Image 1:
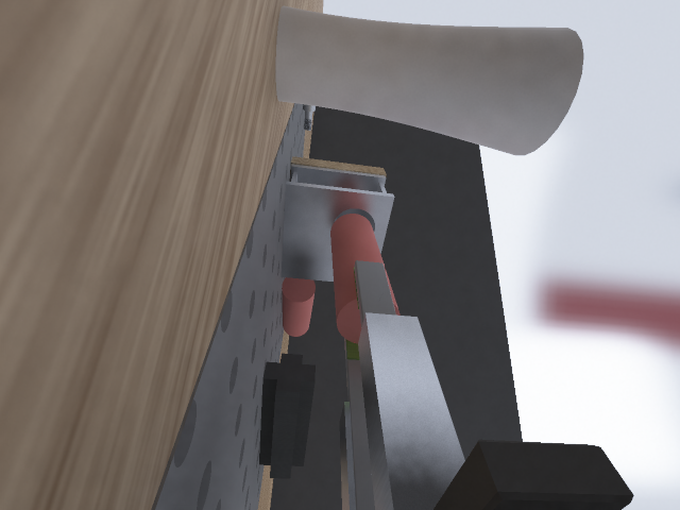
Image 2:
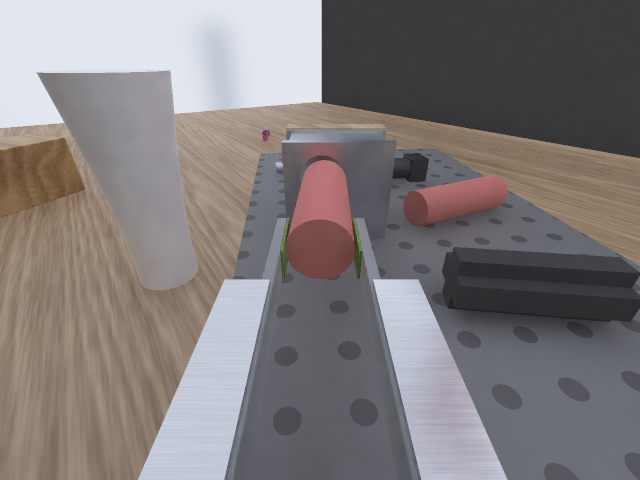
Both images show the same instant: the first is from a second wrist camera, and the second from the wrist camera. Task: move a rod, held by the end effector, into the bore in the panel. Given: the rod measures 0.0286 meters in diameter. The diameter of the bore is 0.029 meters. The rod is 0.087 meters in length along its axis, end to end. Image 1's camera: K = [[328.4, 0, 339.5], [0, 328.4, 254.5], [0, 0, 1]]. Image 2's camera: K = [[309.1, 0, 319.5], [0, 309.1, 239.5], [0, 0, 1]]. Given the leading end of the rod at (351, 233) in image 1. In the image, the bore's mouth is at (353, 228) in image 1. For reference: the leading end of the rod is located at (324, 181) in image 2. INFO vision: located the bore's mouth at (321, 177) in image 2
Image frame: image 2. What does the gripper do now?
Shift the rod 2 mm left and 2 mm toward the camera. Then push it straight in.
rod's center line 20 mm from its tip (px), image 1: (354, 247)
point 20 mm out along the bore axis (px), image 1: (356, 242)
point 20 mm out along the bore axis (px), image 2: (322, 187)
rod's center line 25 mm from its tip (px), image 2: (323, 195)
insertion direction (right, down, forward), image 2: [0.00, -0.51, 0.86]
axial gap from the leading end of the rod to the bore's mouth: 5 mm
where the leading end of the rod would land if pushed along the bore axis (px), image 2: (324, 179)
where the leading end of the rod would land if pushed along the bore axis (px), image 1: (351, 229)

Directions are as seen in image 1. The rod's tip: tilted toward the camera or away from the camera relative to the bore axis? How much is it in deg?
away, 1°

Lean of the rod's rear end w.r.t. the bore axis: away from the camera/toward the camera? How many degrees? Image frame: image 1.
toward, 1°

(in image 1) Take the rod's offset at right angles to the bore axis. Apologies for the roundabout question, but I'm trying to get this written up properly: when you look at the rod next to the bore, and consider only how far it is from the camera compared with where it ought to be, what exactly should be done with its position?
Move it closer to the camera

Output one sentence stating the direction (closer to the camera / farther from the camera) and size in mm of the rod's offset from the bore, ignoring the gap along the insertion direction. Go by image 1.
The rod is 1 mm farther from the camera.
